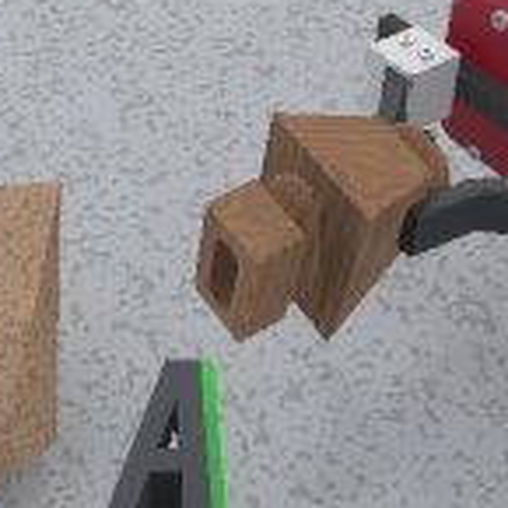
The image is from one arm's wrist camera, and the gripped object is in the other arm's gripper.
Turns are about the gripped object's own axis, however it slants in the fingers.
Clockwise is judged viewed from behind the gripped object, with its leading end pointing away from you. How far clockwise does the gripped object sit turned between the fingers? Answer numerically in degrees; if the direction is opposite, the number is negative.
-14
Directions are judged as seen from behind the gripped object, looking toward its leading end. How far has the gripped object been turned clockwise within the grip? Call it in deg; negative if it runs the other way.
-14
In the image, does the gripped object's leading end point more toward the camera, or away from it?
Toward
